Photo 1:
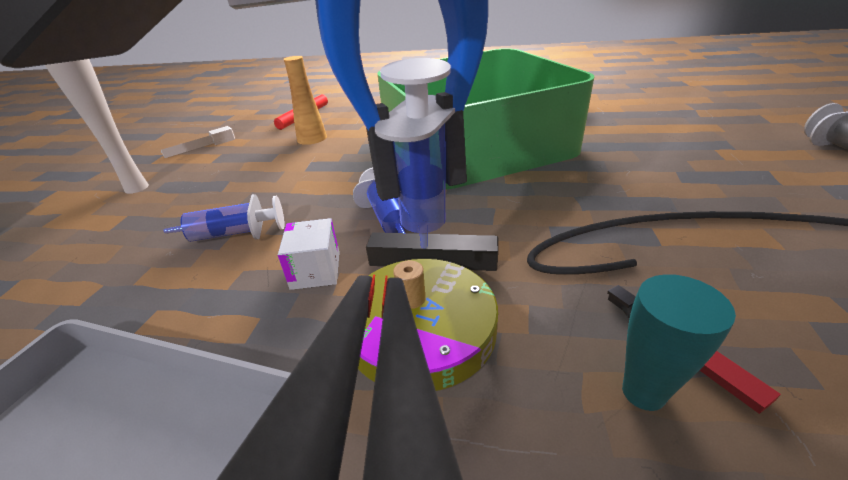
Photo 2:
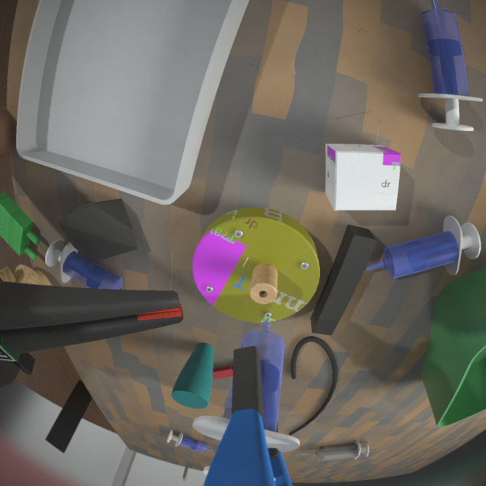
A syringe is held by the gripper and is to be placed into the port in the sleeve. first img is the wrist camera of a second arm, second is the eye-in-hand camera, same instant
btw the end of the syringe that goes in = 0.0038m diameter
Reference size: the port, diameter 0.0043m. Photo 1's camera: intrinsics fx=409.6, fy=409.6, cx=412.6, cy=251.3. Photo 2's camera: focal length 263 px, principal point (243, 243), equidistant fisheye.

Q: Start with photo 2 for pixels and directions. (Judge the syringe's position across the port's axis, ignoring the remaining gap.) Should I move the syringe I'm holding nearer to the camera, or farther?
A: I should move it nearer.

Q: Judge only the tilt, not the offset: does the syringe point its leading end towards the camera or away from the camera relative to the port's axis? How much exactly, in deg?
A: towards, 1°

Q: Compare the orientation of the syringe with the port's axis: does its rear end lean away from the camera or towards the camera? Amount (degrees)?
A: away, 1°

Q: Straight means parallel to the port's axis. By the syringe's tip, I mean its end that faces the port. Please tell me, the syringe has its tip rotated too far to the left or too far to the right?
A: Too far to the right.

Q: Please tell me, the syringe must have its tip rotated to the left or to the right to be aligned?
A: To the left.

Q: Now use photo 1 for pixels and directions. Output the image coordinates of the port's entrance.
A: (408, 269)

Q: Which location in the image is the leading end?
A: (424, 246)

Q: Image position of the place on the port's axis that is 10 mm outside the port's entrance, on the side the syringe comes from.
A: (406, 251)

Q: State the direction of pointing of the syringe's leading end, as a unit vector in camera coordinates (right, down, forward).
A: [0.06, 0.77, 0.64]

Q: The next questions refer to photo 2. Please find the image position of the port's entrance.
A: (263, 294)

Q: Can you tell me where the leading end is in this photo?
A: (266, 320)

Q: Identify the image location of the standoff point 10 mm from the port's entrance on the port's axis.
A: (261, 308)

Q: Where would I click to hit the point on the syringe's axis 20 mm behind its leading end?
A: (261, 354)

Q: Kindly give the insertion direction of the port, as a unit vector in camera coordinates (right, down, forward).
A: [0.13, -0.47, 0.87]

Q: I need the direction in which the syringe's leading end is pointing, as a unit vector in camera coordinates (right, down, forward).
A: [0.17, -0.49, 0.86]

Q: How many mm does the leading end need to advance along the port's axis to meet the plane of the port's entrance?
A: 10 mm

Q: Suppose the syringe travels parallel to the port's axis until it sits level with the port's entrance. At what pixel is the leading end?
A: (267, 306)

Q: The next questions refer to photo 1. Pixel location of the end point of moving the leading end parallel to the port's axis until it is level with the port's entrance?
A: (425, 264)

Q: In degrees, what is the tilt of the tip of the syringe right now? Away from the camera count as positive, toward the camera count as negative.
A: +2°
